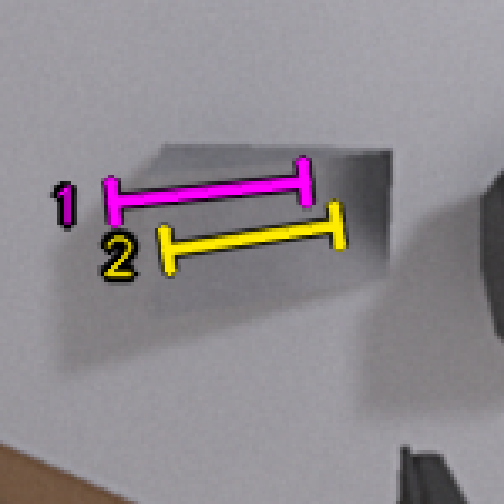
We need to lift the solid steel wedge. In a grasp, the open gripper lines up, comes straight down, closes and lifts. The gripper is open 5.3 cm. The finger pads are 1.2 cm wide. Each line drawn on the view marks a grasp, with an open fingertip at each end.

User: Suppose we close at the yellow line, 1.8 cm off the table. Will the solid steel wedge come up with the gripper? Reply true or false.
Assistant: false
